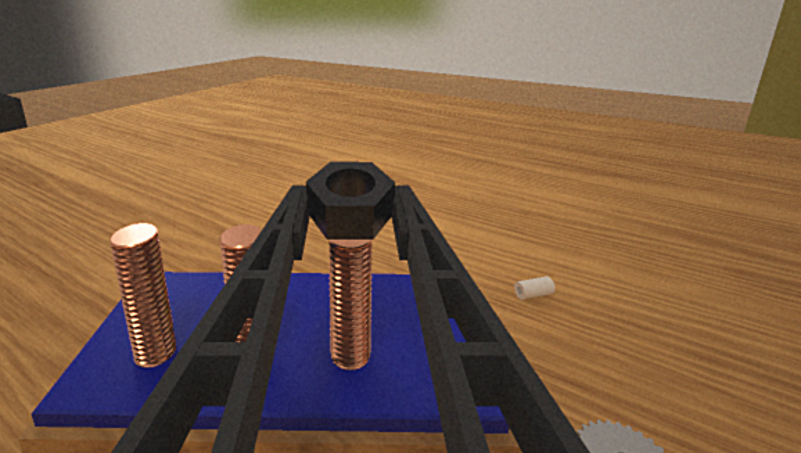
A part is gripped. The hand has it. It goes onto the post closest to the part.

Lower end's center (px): [350, 214]
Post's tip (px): [350, 235]
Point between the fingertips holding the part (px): [350, 198]
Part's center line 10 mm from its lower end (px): [350, 190]
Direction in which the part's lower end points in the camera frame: [0.00, 0.88, 0.47]
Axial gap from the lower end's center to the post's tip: 9.6 mm
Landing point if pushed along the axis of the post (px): [350, 239]
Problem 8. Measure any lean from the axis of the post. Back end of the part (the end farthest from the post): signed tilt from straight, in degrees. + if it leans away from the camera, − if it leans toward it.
-10°
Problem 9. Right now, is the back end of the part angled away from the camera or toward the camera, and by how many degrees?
Toward the camera, 10 degrees
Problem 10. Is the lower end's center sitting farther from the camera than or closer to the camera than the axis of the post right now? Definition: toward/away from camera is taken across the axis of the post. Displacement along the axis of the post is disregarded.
Closer
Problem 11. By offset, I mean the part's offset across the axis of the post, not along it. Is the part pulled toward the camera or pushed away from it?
pulled
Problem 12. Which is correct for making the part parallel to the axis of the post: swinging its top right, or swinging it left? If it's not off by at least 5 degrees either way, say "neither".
neither
